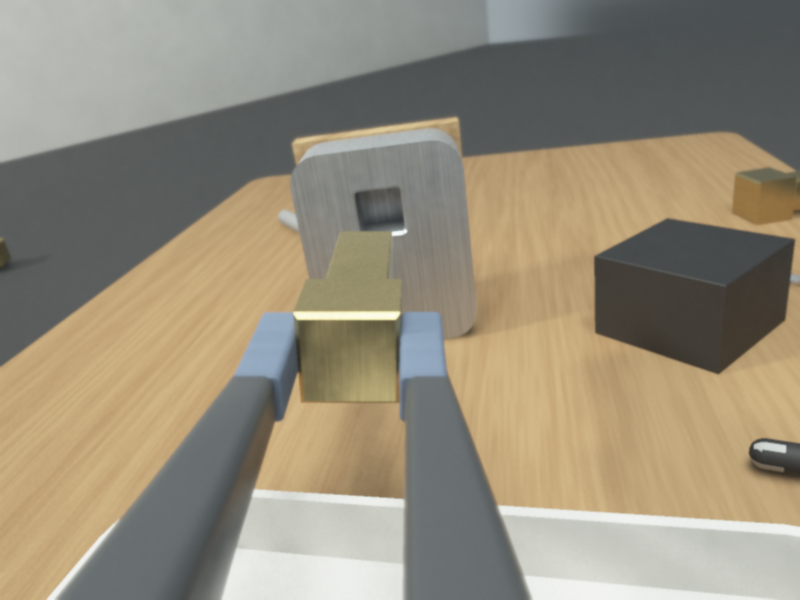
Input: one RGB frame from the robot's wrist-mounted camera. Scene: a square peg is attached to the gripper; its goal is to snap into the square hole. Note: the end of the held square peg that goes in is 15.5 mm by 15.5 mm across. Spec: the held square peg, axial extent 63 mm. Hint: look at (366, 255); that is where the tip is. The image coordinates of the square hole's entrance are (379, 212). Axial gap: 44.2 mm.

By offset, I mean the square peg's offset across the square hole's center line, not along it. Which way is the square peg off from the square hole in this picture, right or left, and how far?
Left, 2.0 mm
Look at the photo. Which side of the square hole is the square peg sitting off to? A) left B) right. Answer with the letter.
A
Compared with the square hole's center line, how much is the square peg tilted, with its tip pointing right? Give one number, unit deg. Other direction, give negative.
0.0
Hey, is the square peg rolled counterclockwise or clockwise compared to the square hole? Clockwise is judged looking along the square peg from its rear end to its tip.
clockwise
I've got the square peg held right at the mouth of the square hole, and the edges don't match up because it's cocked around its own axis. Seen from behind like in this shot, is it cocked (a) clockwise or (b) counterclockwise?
a
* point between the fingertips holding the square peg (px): (352, 332)
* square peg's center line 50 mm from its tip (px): (353, 333)
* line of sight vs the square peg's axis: 20.9°
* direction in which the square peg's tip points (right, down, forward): [0.01, -0.41, 0.91]
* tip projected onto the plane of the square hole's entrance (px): (374, 211)
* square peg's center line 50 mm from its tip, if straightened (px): (353, 333)
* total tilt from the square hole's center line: 0.0°
